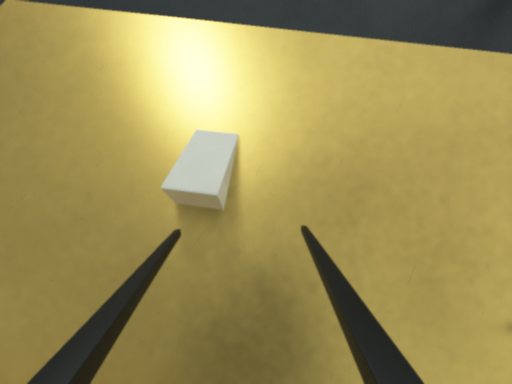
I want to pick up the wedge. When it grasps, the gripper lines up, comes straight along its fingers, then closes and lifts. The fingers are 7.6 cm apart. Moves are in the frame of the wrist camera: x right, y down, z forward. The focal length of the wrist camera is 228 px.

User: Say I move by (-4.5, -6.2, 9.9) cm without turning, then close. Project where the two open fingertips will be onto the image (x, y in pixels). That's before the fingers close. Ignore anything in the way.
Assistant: (169, 157) and (240, 155)

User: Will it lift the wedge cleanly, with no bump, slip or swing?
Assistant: Yes
